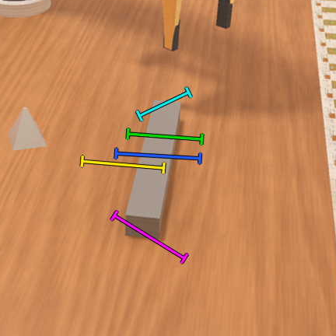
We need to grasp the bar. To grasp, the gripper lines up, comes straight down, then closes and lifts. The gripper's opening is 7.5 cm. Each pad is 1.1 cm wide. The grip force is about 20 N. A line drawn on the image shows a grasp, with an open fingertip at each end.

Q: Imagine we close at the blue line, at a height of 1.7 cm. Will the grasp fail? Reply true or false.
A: false
